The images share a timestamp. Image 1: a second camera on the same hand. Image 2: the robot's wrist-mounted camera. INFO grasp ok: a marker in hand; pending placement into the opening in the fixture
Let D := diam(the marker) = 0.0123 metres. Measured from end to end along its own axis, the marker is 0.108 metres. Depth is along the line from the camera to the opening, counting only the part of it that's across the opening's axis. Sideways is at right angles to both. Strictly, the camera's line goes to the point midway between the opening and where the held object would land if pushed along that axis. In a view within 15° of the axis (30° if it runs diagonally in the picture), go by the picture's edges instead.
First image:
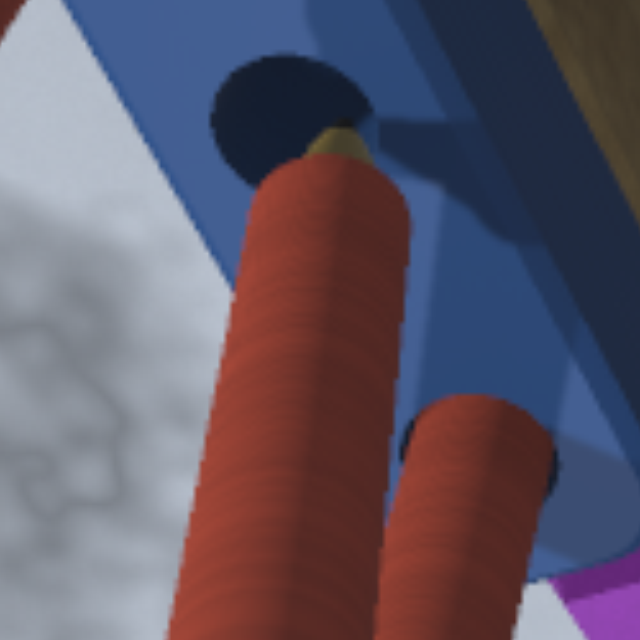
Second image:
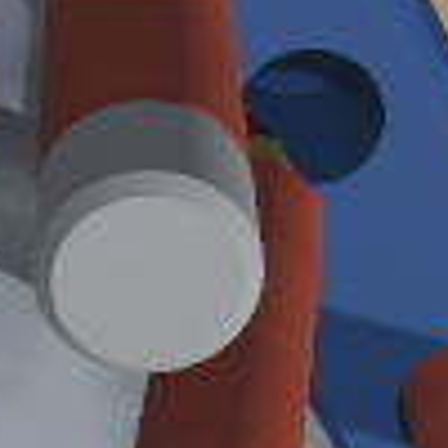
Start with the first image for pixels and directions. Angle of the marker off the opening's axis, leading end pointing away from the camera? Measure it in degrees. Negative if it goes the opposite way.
4.9

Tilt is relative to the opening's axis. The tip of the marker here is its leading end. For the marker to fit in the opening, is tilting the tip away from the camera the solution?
No

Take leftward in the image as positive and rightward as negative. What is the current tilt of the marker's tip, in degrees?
6.1°

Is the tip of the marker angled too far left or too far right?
Too far left

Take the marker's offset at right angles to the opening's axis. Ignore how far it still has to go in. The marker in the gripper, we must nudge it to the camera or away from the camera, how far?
Away from the camera, 2.5 mm.

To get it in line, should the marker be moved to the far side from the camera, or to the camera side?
To the far side from the camera, 2.5 mm.

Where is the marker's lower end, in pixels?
[344, 123]

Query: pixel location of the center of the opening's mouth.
[294, 129]

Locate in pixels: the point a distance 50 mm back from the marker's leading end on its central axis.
[292, 489]

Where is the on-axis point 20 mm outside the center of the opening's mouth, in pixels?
[238, 265]

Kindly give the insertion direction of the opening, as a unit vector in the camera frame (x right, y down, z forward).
[0.13, -0.50, 0.86]

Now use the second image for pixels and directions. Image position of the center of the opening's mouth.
[310, 118]

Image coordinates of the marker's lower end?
[265, 132]

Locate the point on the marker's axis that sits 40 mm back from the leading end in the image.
[230, 374]

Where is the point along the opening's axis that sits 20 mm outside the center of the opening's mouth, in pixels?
[328, 218]

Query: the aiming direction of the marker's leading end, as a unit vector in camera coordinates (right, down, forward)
[0.00, -0.46, 0.89]

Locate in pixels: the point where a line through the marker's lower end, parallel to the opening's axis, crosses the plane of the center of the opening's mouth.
[264, 131]

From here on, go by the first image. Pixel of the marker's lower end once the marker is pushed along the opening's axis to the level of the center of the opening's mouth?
[345, 121]

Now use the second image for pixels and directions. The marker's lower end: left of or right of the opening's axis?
Left

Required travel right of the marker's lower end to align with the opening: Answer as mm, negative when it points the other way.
4.3
